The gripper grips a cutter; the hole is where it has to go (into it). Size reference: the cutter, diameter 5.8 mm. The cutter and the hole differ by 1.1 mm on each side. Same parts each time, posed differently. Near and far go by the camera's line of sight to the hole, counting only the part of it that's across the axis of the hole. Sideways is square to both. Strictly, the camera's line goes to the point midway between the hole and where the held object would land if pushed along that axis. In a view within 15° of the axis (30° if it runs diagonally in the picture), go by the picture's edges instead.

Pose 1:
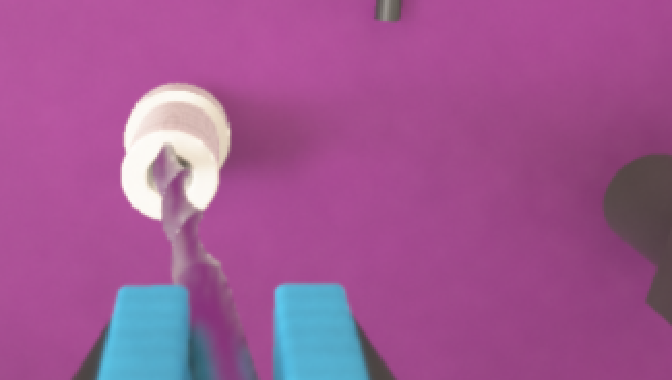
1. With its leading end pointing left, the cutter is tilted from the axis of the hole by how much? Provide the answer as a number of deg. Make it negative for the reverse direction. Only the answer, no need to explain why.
9

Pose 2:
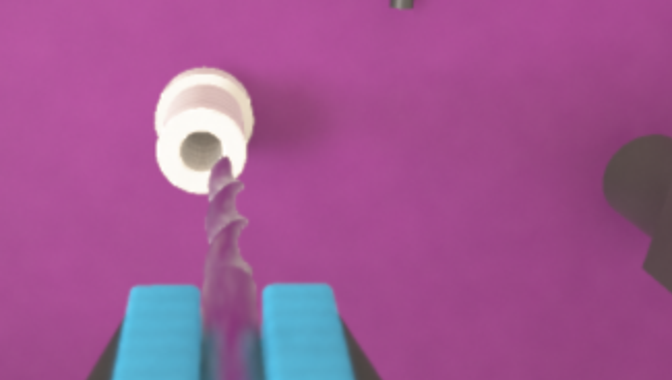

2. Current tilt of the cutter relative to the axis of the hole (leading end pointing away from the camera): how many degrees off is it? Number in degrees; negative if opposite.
3

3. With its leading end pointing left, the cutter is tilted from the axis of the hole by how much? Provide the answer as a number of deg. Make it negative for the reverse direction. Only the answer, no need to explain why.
0

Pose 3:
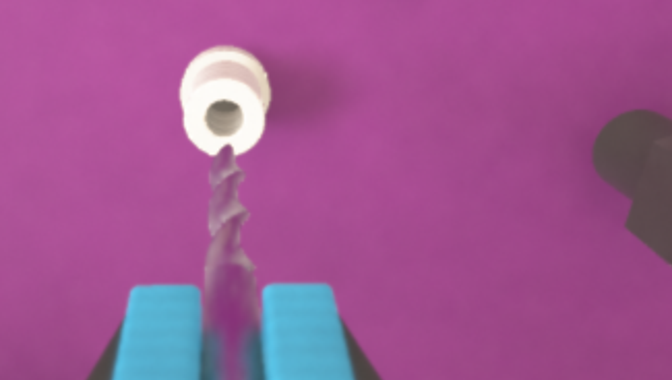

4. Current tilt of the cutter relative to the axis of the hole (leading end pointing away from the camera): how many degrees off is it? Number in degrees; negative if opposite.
0

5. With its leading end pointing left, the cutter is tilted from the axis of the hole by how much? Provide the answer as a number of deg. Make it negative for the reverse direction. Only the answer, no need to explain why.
1

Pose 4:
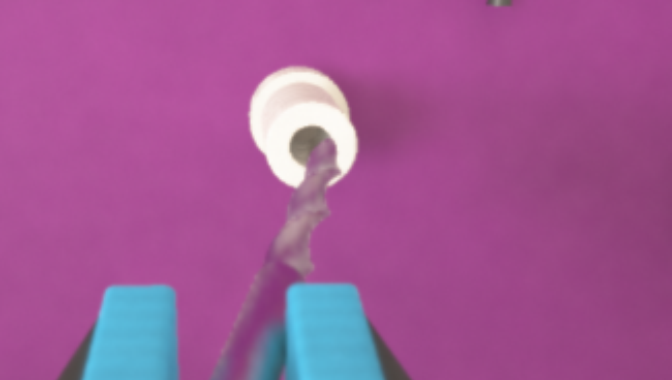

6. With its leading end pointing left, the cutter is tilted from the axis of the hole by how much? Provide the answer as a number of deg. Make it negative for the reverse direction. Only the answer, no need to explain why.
-16

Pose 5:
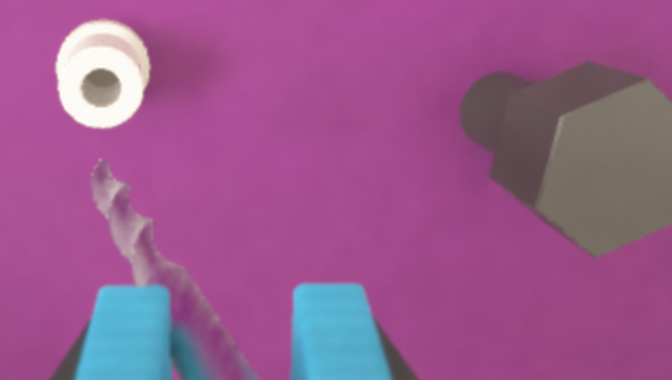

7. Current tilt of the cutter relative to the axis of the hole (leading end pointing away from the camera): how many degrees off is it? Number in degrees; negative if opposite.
3

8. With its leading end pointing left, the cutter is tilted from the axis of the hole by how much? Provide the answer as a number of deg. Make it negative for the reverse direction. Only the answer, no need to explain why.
11

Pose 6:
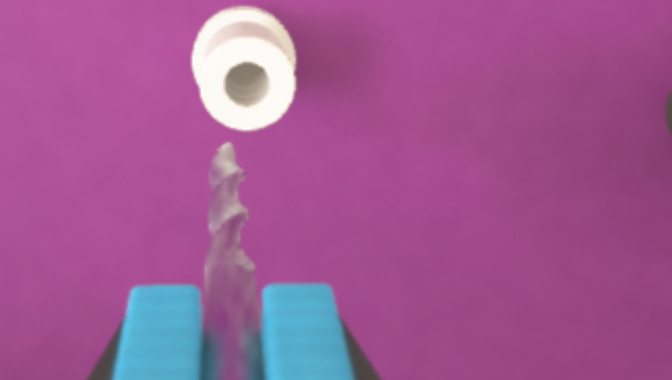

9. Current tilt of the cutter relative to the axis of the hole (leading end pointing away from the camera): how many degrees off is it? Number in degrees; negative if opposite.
0

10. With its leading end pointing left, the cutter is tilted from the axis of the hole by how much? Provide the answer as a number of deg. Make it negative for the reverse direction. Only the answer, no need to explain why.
0

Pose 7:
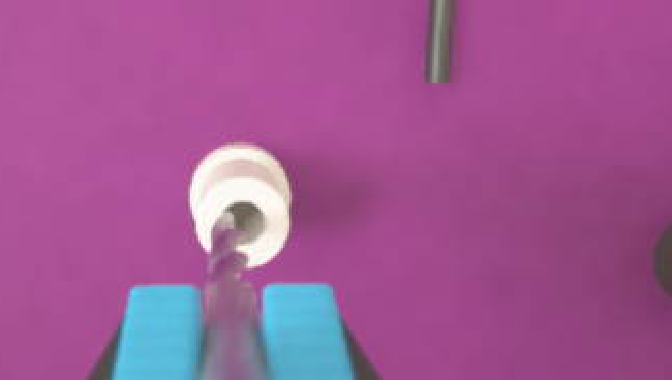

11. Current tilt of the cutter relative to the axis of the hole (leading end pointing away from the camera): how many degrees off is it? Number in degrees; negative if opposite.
4

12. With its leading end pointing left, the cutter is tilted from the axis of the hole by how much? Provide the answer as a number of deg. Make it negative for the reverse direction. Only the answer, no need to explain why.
0

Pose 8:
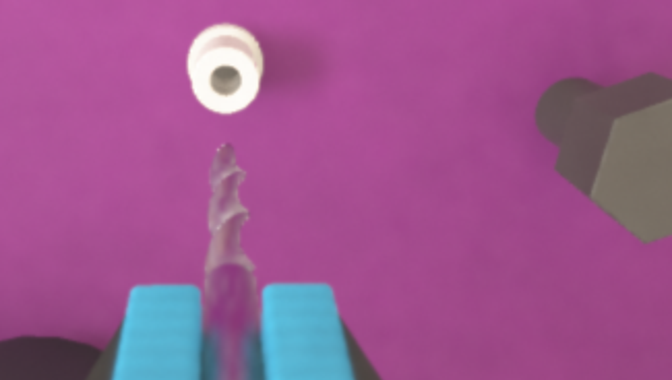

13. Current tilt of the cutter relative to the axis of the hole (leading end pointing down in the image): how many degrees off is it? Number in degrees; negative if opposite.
0

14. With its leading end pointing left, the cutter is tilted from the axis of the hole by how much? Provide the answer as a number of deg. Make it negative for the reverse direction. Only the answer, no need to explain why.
0
